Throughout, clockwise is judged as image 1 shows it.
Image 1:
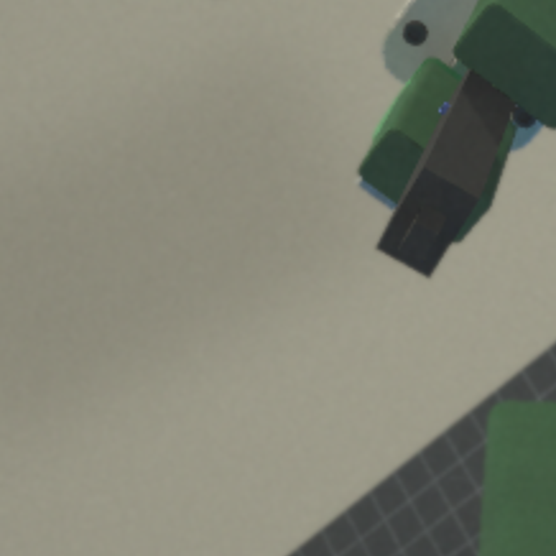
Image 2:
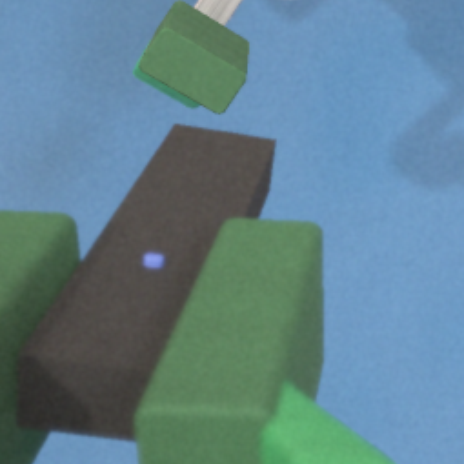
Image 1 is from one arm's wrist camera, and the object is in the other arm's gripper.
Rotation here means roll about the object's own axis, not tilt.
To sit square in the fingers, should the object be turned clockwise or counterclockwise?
clockwise
